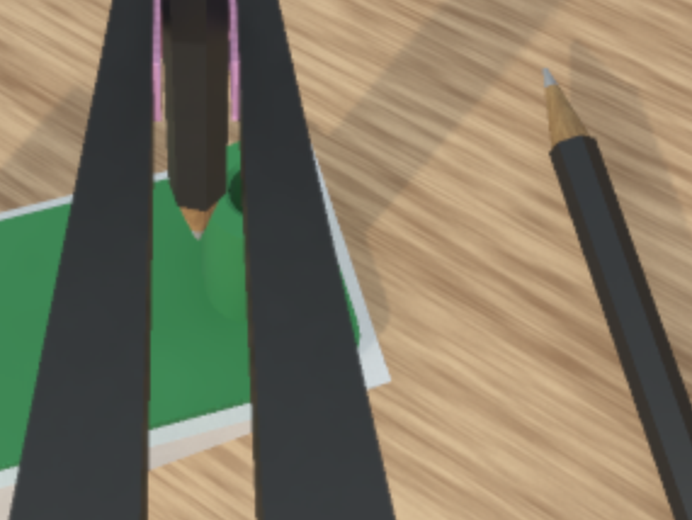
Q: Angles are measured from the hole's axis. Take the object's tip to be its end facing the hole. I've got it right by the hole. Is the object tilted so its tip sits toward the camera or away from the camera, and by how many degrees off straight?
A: Tip toward the camera, 5.0°
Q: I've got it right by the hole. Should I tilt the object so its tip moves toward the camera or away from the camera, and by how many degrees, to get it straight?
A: Tip away from the camera, 5.0°
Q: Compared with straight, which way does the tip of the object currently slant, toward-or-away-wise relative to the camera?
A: Toward the camera
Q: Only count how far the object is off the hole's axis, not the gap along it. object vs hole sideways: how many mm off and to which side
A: 9 mm, left
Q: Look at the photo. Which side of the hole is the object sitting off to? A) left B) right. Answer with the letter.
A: A
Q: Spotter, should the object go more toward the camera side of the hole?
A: No
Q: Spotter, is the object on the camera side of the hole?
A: Yes
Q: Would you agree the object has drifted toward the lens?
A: Yes
